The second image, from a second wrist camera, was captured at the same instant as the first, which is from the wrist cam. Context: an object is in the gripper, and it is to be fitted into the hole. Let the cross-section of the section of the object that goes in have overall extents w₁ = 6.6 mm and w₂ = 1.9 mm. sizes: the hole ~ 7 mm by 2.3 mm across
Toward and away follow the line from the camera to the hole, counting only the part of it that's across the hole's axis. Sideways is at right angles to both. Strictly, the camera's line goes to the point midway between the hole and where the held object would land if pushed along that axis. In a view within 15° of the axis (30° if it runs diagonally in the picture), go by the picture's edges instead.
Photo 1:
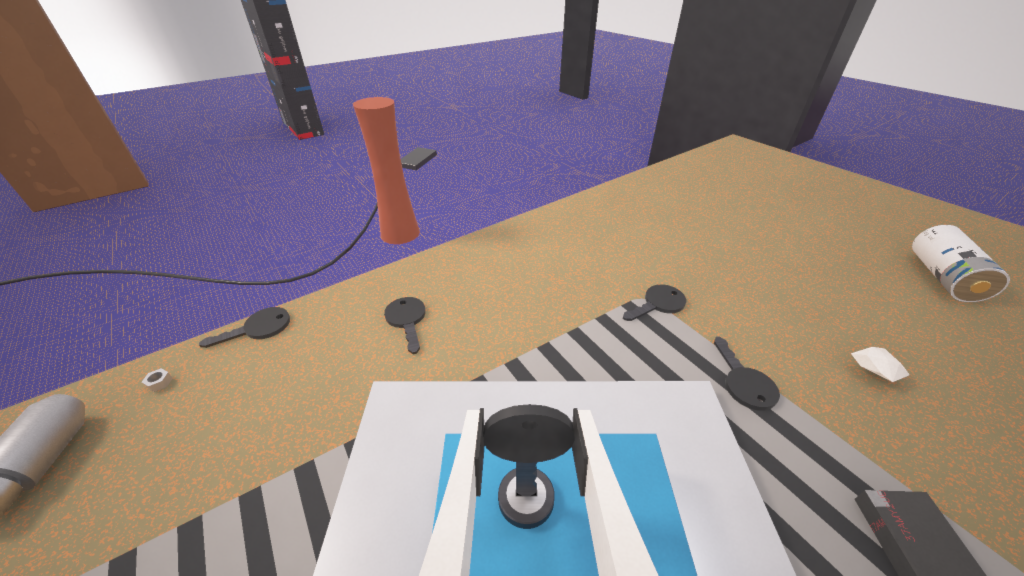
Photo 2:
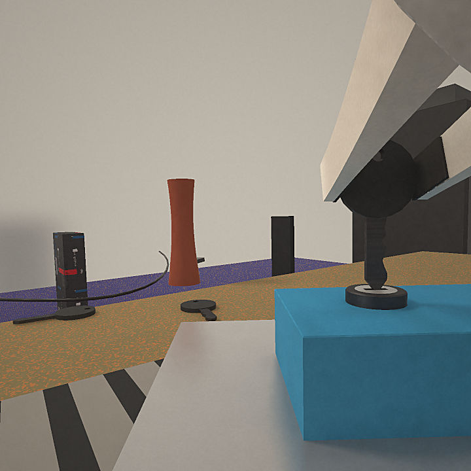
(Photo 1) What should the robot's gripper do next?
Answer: It's lined up and straight, so guide it straight in.
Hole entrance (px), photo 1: [526, 493]
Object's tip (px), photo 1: [526, 493]
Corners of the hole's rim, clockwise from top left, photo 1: [515, 489], [537, 489], [537, 496], [515, 496]
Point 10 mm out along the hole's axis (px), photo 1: [527, 478]
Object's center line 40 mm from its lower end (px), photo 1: [529, 423]
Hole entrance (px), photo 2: [375, 289]
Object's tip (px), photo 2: [375, 288]
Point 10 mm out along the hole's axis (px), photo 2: [375, 257]
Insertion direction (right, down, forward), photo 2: [0.02, 1.00, 0.07]
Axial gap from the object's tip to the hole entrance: 0 mm
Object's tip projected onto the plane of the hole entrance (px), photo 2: [375, 289]
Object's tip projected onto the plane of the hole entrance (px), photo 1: [526, 493]
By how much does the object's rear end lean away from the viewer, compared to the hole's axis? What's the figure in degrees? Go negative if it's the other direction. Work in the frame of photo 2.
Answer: -0.1
